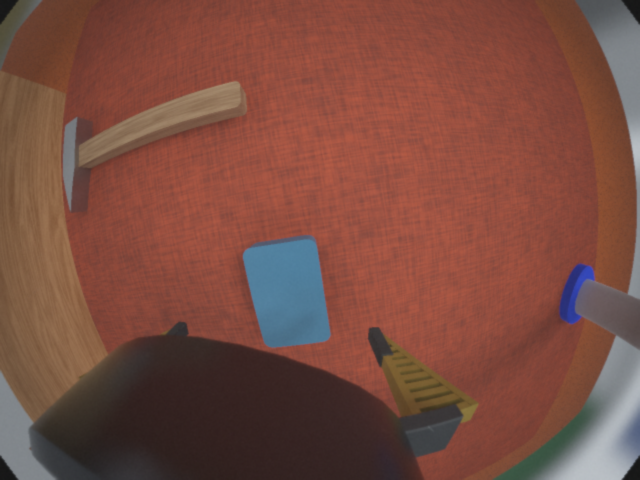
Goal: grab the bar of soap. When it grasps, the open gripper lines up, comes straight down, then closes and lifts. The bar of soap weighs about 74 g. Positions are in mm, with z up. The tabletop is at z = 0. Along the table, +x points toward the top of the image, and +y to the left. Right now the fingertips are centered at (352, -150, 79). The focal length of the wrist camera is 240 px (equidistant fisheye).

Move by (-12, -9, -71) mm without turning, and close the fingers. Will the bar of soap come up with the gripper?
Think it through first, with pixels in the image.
Open fingertips: (242, 299) and (358, 299)
Their height above the table: 8 mm
Way in: clear.
The fingers overlap it by 15 mm from their tips.
Width at the pads: 52 mm
Once gripped, the pads press on it about 10° from head-on.
Weight: about 74 g
Center of mass: (289, 292), 8 mm horizontally from the middle of where it's gripped
The pads can hold that.
Answer: Yes

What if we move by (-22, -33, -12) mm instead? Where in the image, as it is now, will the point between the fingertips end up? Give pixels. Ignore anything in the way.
(338, 356)

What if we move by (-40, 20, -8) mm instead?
(247, 381)
